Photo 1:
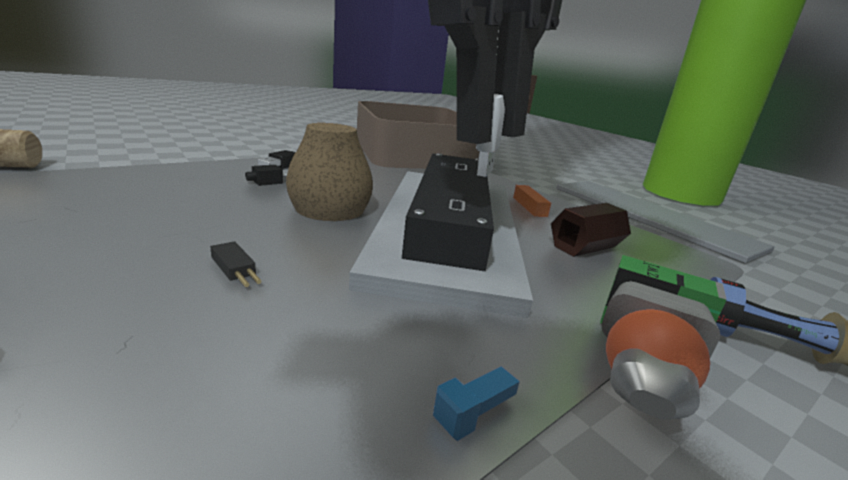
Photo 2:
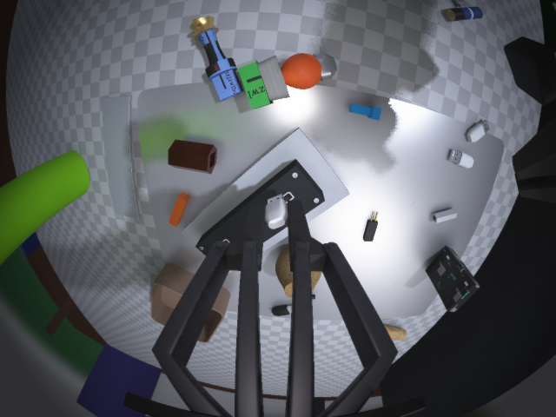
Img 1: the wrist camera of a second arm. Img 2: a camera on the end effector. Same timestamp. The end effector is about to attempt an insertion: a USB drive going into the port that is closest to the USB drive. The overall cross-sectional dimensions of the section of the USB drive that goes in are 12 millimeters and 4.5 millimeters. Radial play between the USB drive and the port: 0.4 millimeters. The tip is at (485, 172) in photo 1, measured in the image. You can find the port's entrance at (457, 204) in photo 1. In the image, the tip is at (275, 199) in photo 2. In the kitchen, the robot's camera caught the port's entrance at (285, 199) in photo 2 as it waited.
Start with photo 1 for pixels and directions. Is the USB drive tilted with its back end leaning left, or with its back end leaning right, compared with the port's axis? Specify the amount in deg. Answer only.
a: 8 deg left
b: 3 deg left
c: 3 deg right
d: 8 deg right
b

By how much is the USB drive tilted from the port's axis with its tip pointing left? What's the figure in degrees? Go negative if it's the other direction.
-3

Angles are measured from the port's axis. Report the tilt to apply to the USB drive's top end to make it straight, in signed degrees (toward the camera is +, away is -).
-5°

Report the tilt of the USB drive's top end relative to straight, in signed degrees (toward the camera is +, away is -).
+5°

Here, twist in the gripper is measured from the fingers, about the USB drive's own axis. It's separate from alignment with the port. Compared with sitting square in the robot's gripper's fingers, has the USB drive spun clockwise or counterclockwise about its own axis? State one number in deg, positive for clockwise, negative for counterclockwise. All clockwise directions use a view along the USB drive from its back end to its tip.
-25

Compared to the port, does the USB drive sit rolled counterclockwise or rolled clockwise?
Clockwise

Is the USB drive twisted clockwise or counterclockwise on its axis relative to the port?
Clockwise
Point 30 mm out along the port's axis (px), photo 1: (466, 145)
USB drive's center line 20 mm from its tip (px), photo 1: (490, 131)
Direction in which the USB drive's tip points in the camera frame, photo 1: [-0.05, 0.88, 0.48]
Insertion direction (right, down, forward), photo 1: [-0.11, 0.91, 0.41]
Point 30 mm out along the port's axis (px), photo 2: (283, 217)
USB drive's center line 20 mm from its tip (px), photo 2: (276, 211)
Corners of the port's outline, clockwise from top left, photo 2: (277, 201), (288, 192), (292, 197), (281, 205)
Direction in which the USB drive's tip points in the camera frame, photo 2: [-0.02, -0.46, 0.89]
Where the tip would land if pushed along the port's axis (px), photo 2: (277, 189)
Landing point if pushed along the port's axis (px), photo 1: (478, 208)

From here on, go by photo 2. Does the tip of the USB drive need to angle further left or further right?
Further right

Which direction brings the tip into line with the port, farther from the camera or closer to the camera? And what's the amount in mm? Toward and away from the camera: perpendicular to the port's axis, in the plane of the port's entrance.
7.9 mm farther

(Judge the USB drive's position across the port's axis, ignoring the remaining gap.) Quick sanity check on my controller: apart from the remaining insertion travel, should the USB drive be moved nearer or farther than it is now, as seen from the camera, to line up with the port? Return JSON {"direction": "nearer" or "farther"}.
{"direction": "farther"}
